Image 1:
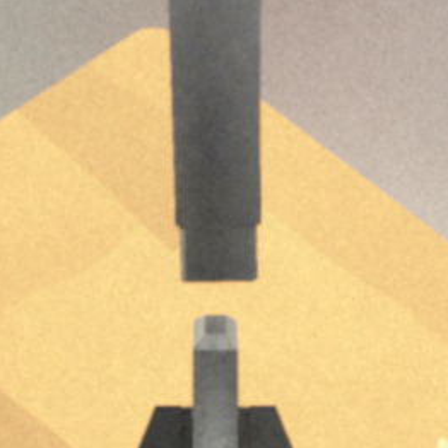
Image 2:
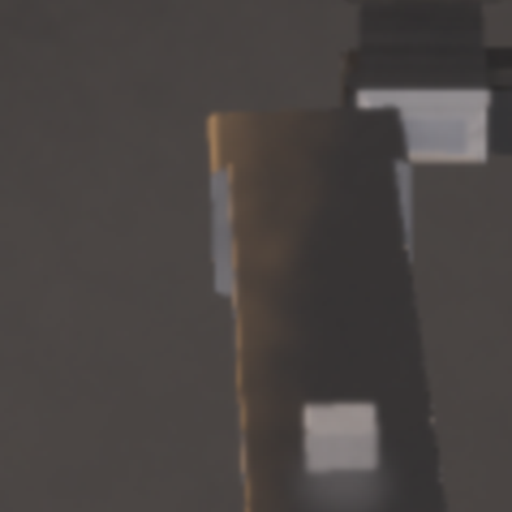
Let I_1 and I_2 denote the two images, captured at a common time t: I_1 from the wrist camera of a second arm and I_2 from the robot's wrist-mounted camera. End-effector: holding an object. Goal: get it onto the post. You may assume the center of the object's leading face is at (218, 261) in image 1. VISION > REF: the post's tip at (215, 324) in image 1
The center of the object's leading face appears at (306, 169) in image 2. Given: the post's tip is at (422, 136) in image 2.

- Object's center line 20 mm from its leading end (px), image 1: (216, 131)
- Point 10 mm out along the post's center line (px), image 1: (215, 257)
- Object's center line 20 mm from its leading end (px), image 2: (321, 319)
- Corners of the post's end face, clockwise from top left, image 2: (378, 117), (467, 118), (466, 154), (378, 153)
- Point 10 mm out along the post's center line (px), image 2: (424, 202)
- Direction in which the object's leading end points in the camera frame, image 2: [-0.06, -0.46, 0.88]
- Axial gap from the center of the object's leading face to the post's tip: 6.0 mm
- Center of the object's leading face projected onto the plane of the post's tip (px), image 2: (308, 130)
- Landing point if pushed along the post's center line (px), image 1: (218, 299)

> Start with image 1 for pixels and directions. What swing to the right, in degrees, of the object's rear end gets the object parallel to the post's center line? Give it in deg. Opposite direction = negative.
+1

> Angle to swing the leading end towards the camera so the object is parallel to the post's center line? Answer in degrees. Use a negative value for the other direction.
+4

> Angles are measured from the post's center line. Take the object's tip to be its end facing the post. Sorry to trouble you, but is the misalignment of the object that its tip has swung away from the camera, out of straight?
Yes

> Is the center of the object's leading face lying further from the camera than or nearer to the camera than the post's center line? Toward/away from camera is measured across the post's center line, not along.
Further

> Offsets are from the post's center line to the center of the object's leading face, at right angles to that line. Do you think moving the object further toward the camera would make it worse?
No

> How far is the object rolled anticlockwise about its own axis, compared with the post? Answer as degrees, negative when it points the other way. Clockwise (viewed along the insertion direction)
+1

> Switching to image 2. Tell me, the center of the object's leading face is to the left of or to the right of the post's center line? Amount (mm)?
8.8 mm left

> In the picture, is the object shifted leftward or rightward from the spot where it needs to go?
It's shifted leftward.
